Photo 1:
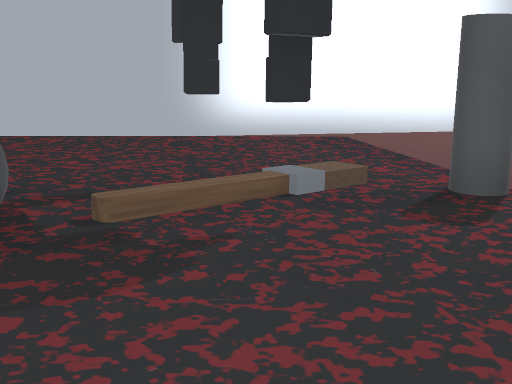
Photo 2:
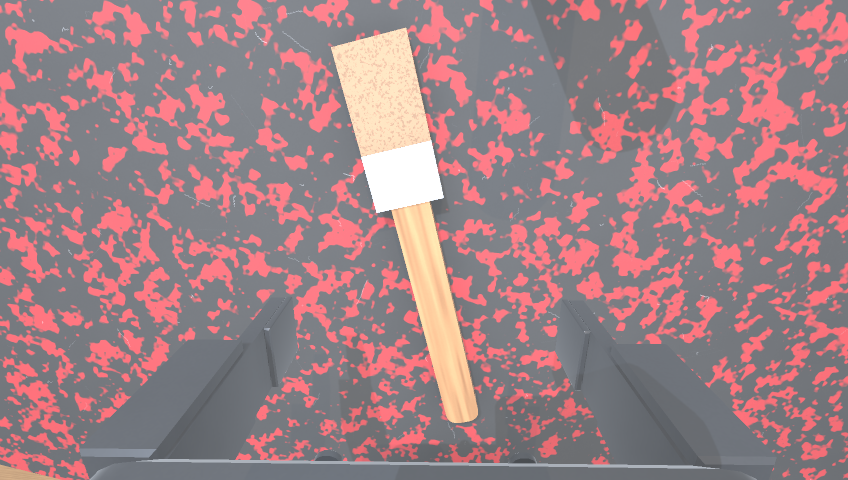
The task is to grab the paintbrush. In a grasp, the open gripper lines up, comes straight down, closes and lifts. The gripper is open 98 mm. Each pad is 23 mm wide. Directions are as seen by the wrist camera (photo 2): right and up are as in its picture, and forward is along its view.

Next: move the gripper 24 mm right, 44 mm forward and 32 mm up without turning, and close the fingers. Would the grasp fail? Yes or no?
No
